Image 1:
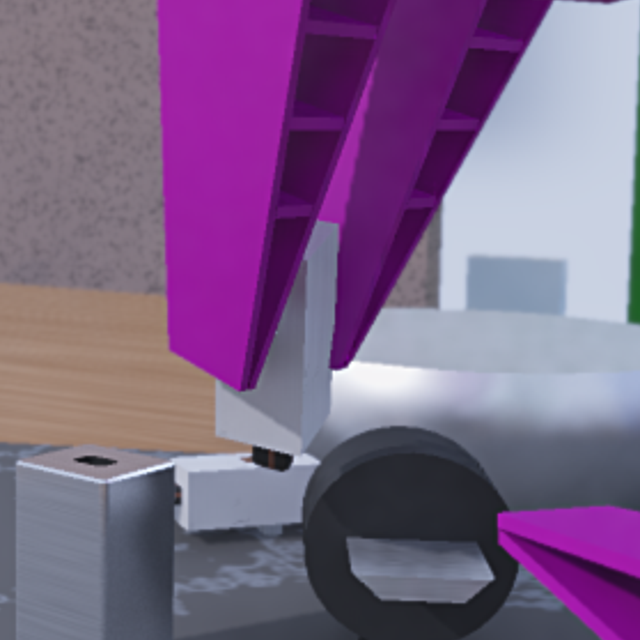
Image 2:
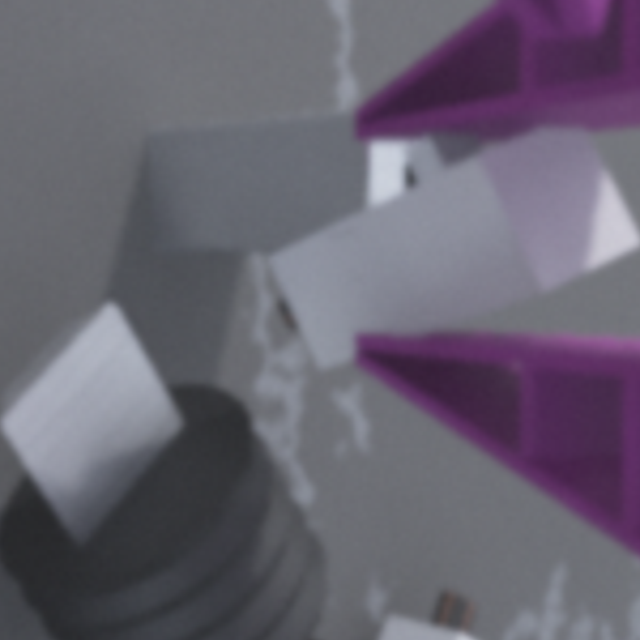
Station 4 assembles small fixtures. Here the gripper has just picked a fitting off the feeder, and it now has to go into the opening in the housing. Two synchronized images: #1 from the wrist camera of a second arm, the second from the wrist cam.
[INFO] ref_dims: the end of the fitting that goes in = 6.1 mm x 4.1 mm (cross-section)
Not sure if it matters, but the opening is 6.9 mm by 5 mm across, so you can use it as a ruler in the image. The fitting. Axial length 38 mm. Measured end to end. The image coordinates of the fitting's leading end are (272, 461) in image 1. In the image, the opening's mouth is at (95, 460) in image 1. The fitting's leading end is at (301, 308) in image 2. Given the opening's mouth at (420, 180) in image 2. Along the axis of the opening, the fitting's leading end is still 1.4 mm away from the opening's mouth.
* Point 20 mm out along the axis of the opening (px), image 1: (96, 333)
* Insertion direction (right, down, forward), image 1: [-0.01, 0.99, 0.10]
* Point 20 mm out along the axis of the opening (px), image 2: (577, 173)
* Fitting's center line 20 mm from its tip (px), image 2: (422, 257)
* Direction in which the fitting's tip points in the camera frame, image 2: [-0.38, 0.27, 0.88]
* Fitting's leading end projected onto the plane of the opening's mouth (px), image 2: (291, 308)
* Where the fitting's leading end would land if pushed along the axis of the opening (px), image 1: (272, 470)
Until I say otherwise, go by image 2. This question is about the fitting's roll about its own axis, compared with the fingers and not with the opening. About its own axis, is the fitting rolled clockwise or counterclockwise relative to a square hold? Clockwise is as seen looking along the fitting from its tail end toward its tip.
Counterclockwise
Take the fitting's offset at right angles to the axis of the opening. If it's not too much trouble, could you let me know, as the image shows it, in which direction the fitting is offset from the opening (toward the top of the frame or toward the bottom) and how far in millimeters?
Toward the bottom of the frame, 15 mm
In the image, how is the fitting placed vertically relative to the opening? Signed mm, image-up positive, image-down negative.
-15 mm
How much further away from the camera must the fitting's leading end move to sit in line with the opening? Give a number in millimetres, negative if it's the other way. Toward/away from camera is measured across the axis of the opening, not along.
23
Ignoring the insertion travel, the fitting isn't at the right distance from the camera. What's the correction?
Move it farther from the camera.
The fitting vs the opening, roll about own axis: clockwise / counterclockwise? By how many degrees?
14° counterclockwise
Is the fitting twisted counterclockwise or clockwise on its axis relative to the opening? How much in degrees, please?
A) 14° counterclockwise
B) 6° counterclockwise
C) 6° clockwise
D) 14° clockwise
A
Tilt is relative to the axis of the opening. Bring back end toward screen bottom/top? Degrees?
Toward screen bottom, 17°
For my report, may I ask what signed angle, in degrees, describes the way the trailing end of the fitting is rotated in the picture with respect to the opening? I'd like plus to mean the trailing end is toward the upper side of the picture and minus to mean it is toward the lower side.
+17°
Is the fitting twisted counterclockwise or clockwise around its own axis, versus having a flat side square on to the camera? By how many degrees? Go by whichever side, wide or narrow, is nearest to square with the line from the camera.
Hard to tell from this view: somewhere between 28° clockwise and 5° counterclockwise. I'd look again from closer, or from another side.
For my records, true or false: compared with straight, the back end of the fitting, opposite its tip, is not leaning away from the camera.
True
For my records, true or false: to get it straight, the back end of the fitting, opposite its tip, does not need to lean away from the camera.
False
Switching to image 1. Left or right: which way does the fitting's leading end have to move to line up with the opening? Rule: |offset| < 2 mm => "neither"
Left
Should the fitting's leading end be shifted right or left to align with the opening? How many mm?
27 mm left
